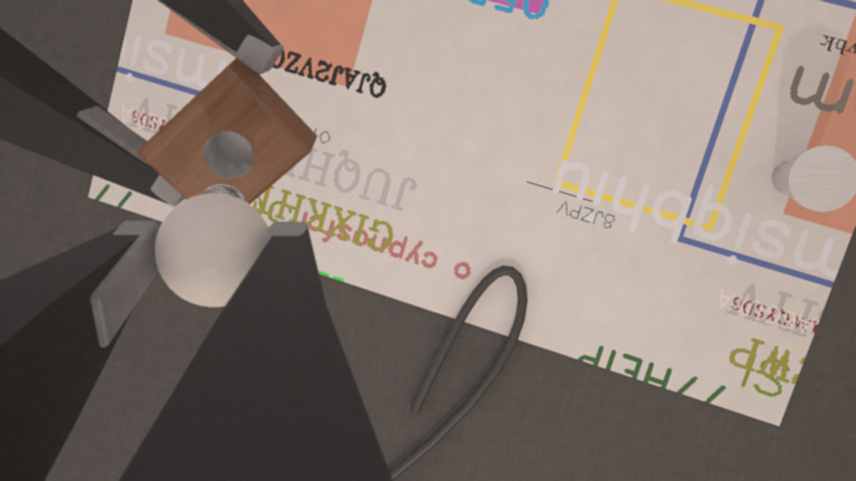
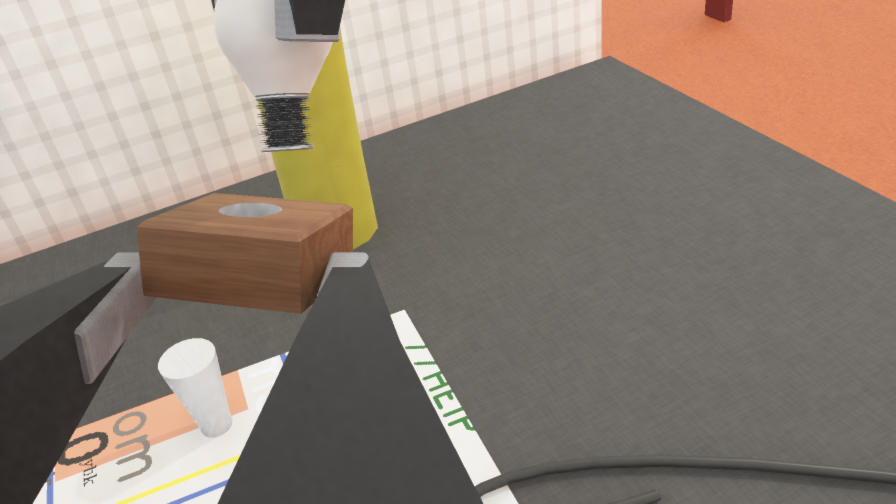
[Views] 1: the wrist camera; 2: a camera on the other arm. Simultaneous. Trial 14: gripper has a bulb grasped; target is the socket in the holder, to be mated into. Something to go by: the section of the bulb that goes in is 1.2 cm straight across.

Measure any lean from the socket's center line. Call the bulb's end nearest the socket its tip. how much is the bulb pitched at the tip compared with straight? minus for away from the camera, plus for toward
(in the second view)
+9.0°
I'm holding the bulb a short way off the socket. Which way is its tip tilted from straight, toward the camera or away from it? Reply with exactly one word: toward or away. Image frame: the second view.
toward
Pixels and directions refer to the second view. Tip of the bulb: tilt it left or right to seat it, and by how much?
Left by 3.5°
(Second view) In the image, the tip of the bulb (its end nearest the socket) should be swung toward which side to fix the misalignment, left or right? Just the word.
left
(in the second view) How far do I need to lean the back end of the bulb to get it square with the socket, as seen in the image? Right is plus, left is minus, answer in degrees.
3.5°
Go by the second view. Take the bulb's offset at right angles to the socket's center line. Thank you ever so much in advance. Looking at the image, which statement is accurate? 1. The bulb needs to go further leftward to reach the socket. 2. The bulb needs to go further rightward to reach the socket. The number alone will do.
1
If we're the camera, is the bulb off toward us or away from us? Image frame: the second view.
away from us
